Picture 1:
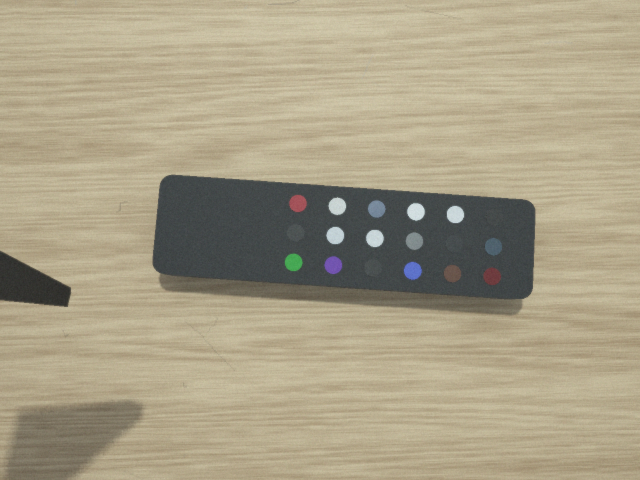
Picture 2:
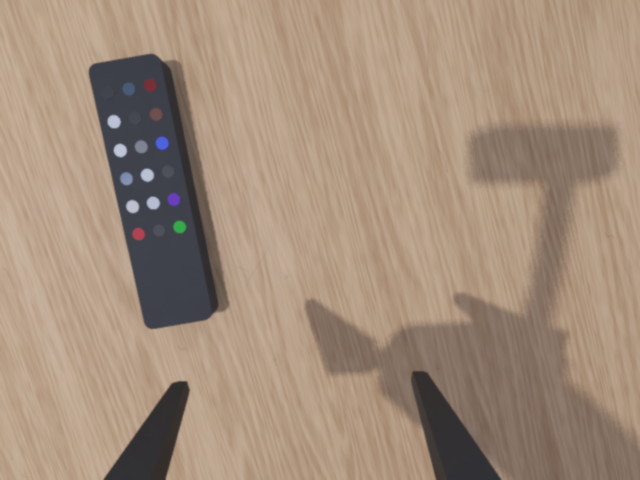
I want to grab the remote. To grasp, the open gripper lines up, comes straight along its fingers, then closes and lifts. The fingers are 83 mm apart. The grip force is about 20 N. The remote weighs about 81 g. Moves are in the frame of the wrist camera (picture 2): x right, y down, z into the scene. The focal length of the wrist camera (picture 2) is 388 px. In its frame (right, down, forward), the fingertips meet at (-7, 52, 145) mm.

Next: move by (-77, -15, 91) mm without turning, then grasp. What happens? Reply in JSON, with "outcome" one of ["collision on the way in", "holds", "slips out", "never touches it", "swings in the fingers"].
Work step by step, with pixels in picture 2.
Open fingertips: (112, 305) and (249, 299)
Their height above the table: 9 mm
Way in: clear.
The fingers overlap it by 10 mm from their tips.
Width at the pads: 41 mm
Once gripped, the pads press on it head-on.
Weight: about 81 g
Center of mass: (157, 196)
The pads can hold that.
Answer: {"outcome": "holds"}

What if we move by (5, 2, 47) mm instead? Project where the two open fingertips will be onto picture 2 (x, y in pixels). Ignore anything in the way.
(231, 354) and (399, 347)

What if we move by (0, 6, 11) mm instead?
(197, 391) and (405, 382)

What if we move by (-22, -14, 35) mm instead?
(166, 327) and (346, 320)
